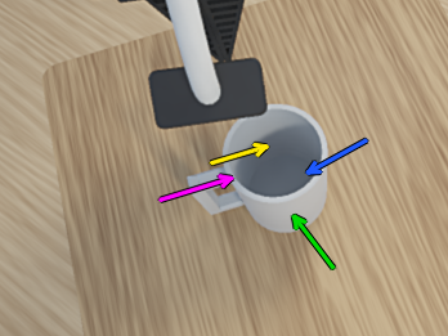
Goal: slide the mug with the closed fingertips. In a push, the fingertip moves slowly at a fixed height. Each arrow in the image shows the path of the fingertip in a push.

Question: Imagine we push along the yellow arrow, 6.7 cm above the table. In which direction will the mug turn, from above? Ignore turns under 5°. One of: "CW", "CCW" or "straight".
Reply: CW
